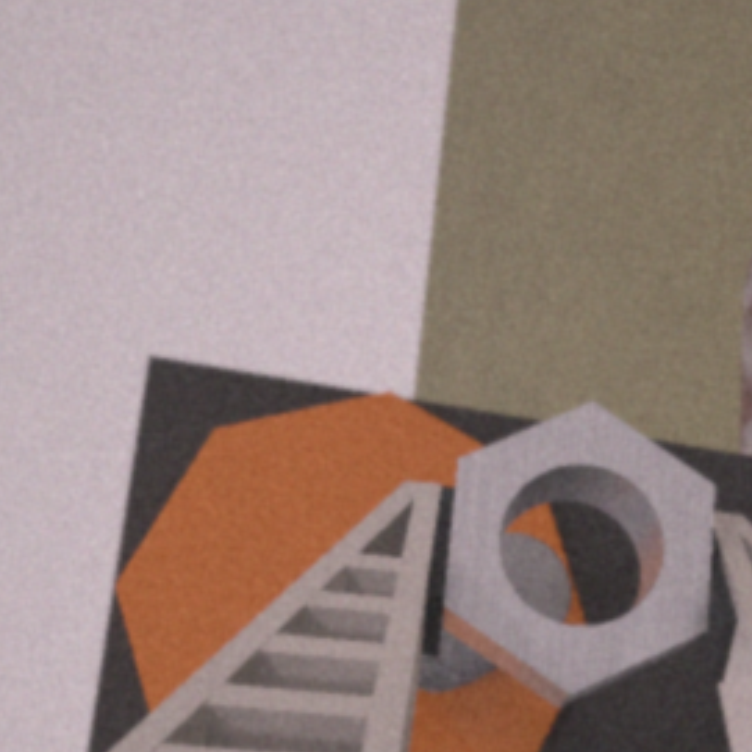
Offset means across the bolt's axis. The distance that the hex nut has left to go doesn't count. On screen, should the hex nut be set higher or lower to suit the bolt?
higher
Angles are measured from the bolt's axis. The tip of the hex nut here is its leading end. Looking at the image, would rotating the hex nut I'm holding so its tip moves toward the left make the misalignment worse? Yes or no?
No
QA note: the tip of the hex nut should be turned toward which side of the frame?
Left
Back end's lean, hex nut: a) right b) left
b
